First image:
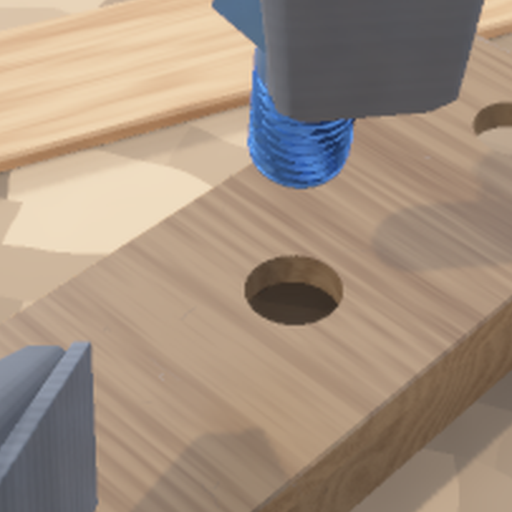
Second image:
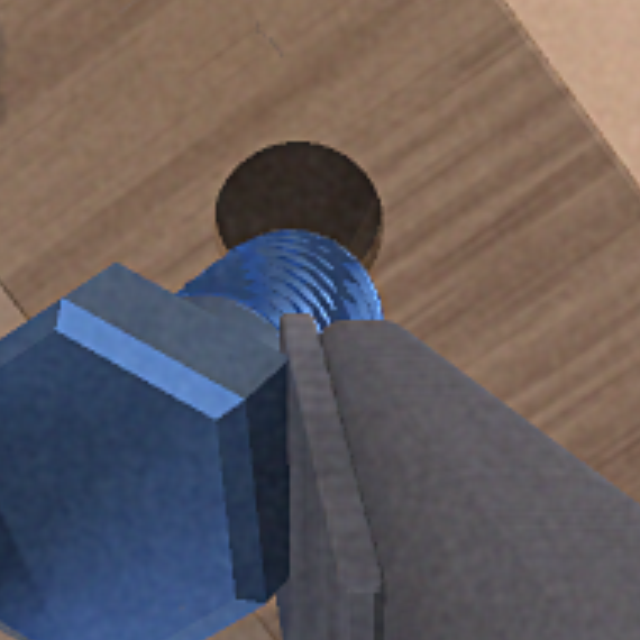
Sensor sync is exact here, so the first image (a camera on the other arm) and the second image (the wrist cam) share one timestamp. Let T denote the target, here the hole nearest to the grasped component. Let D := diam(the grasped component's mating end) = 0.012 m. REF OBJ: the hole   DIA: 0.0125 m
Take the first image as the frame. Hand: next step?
Tilt the grasped component's back end 3 degrees left and 18 degrees farther from the camera, pivoting on its tip. Then push it straight in.
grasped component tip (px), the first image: [298, 147]
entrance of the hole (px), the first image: [293, 289]
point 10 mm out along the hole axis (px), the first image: [295, 231]
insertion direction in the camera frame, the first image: [-0.05, 0.74, 0.67]
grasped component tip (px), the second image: [298, 315]
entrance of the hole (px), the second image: [298, 224]
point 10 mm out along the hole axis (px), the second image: [298, 260]
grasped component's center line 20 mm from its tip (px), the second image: [192, 407]
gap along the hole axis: 23.1 mm
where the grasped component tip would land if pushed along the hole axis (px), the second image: [298, 225]
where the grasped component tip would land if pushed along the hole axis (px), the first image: [294, 289]
